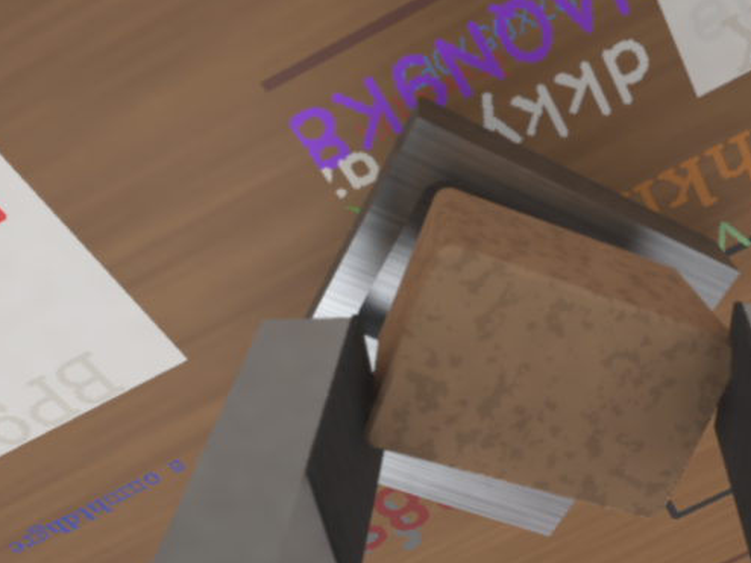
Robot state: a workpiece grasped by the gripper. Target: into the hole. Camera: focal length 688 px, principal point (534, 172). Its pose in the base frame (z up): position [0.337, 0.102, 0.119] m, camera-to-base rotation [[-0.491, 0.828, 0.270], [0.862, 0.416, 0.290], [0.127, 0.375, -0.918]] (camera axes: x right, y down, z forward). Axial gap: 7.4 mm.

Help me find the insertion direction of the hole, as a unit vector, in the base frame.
[0.00, 0.00, -1.00]

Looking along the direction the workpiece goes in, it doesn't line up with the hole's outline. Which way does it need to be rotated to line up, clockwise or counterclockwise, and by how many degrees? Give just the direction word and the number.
clockwise 6

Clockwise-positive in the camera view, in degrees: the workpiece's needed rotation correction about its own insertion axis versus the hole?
6°

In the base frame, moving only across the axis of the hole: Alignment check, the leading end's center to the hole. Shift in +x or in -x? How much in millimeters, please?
+x, 5 mm

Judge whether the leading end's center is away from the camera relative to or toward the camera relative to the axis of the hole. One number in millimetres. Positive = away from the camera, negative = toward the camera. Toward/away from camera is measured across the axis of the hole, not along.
-4

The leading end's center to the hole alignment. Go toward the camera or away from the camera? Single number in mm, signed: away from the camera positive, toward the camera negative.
4

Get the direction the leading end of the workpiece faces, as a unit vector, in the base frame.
[0.11, 0.05, -0.99]

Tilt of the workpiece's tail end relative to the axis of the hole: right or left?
Right

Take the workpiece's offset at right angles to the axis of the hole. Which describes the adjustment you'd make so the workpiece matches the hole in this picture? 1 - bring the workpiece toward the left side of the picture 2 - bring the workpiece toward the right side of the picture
1

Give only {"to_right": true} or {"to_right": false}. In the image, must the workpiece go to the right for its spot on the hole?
{"to_right": false}

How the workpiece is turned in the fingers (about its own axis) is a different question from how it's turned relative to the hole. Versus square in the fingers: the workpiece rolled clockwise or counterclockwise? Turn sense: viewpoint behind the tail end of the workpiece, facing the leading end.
Clockwise

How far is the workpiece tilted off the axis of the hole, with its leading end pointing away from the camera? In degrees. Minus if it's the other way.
7

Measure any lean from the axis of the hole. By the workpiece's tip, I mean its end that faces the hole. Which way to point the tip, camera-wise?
Toward the camera.

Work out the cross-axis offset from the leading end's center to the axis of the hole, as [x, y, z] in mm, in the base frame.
[4.9, 0.1, 0.0]

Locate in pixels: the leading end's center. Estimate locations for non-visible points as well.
(532, 306)

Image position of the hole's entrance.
(512, 304)

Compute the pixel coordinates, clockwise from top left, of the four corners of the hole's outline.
(433, 172), (670, 281), (577, 415), (348, 329)

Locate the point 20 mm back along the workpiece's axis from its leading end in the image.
(553, 376)

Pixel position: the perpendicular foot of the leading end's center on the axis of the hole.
(517, 330)

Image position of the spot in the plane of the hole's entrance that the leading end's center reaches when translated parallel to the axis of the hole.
(526, 281)
